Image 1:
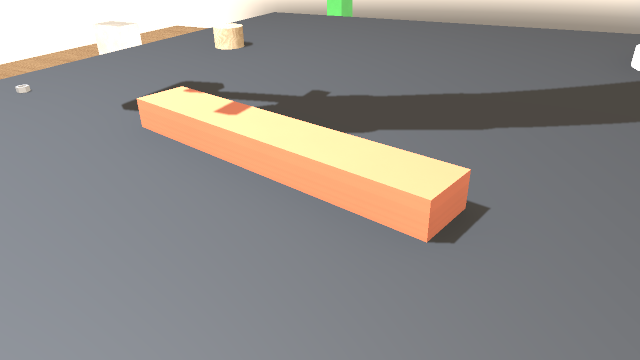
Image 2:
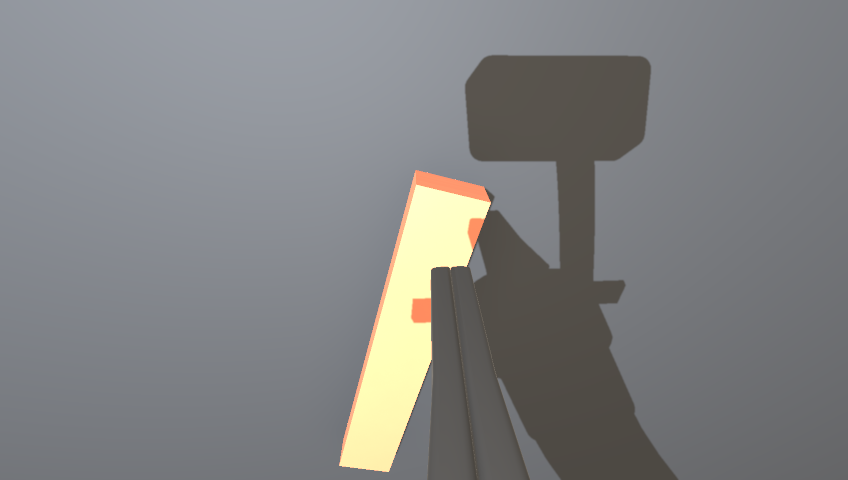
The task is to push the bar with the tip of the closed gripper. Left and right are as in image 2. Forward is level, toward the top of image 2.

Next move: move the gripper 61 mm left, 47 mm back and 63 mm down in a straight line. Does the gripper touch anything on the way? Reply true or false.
false
